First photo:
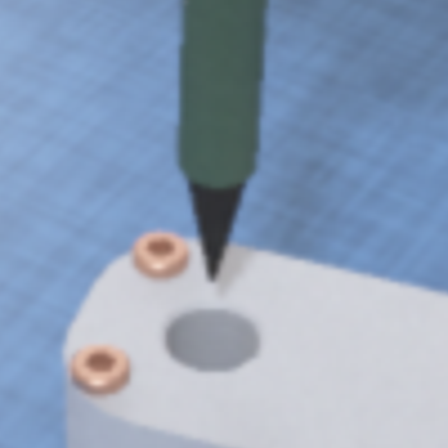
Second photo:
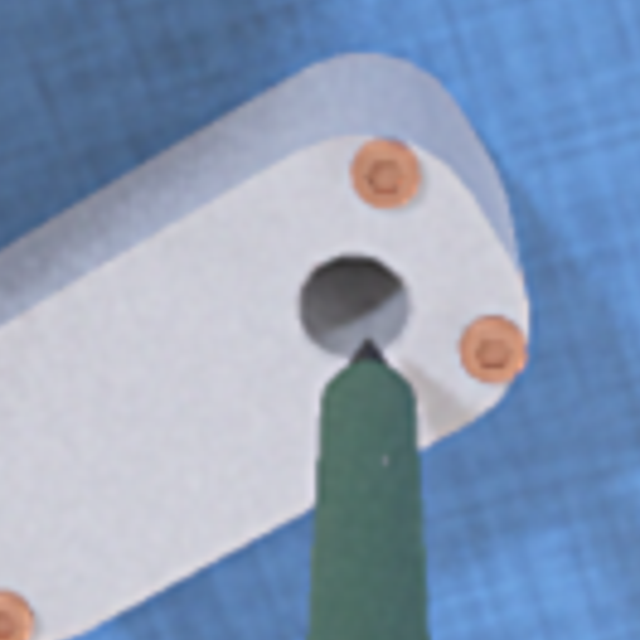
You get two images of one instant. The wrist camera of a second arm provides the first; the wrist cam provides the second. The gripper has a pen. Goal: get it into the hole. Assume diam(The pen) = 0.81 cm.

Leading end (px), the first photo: [212, 280]
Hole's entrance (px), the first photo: [212, 335]
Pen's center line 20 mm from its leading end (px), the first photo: [219, 124]
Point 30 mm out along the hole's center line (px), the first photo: [223, 103]
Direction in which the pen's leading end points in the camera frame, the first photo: [-0.04, 0.68, 0.74]
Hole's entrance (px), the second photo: [353, 309]
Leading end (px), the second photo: [368, 341]
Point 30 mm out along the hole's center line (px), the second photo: [349, 435]
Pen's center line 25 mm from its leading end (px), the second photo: [368, 453]
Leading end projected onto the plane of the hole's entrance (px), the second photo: [368, 318]
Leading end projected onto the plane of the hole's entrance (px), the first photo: [210, 325]
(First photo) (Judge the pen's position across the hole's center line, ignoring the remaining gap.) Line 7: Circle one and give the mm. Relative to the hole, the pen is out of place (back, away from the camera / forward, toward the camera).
Back, away from the camera, 1.6 mm
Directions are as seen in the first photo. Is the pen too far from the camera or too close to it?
Too far from the camera, by 1.6 mm.
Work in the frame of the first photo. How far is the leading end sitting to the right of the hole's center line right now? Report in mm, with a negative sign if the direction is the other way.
-0.3
